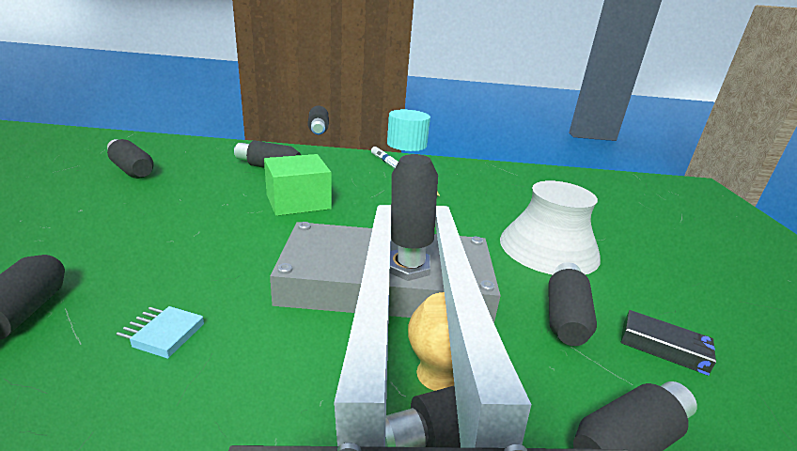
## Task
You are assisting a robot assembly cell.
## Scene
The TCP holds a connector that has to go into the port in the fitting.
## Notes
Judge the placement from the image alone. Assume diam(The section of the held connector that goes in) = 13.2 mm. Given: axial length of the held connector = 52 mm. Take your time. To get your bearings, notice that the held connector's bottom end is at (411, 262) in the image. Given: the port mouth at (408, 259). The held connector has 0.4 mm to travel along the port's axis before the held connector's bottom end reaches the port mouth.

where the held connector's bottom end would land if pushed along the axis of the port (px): (411, 263)
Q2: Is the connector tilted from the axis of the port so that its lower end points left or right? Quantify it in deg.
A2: right, 3°
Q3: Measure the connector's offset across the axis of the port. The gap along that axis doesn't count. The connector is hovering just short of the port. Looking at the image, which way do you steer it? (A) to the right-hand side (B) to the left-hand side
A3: B
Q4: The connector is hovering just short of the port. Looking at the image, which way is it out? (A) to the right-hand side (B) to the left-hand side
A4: A
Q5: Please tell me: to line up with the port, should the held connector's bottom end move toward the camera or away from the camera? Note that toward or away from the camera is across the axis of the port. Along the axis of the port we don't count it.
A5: away
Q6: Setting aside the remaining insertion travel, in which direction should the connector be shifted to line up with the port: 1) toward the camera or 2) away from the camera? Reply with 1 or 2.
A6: 2
